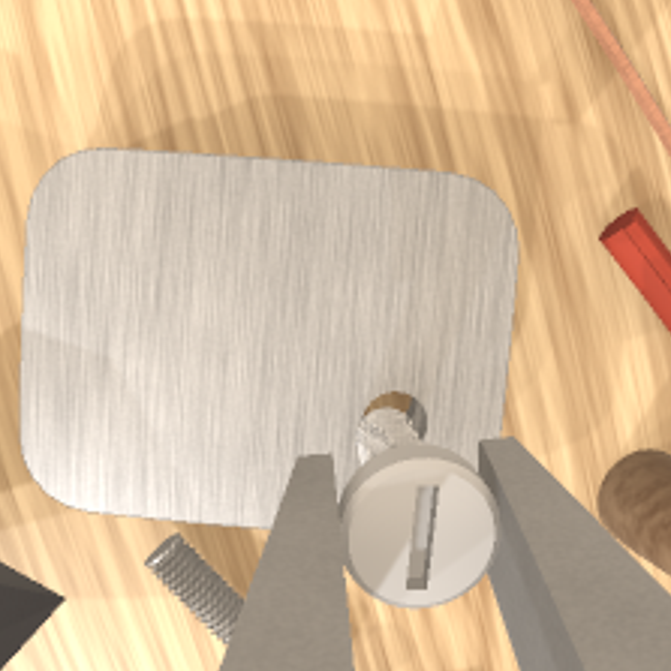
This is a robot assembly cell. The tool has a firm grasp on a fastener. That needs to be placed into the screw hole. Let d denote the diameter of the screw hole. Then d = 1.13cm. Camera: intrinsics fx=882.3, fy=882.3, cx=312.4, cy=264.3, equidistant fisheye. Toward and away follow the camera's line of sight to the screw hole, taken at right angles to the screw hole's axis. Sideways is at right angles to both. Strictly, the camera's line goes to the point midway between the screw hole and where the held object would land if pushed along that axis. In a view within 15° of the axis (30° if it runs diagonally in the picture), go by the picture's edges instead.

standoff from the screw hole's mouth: 3.4 mm
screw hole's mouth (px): [394, 424]
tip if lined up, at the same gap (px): [396, 429]
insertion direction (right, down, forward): [-0.01, -0.06, 1.00]

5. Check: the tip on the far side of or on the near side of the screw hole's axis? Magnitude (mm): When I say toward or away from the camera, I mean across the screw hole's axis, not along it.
0.3 mm to the far side
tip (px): [385, 435]
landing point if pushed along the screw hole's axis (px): [383, 430]
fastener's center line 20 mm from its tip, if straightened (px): [397, 470]
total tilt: 0 degrees
